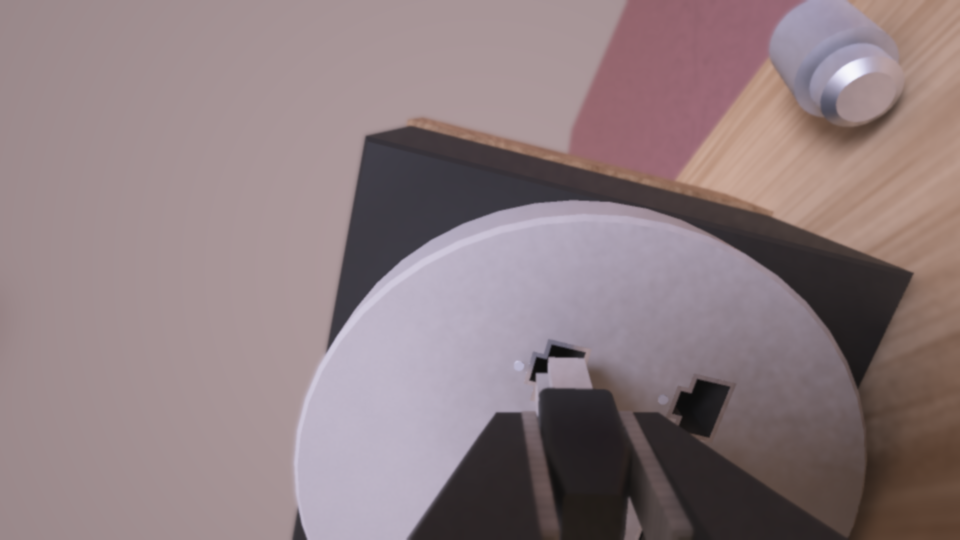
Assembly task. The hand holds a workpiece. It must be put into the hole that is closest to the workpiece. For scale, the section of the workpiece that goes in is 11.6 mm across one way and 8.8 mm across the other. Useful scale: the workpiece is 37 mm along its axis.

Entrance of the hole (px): [560, 375]
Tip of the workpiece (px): [564, 385]
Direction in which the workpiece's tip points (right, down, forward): [0.05, -0.30, 0.95]
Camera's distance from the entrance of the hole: 11.5 cm
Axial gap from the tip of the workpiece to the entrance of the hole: 0.57 cm
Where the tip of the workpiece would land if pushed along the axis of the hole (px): [561, 371]
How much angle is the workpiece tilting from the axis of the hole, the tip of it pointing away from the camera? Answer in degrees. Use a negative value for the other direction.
-1
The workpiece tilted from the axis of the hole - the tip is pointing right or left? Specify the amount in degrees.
2 degrees right
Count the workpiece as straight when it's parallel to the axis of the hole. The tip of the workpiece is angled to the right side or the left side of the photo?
It is angled to the right side.
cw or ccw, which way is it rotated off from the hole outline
ccw
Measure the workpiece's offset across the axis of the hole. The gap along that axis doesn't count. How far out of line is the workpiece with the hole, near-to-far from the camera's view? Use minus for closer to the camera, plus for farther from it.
-0.7 mm
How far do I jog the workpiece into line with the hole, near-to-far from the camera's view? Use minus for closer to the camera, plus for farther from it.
+0.7 mm
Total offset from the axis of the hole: 0.08 cm
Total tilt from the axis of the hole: 2 degrees
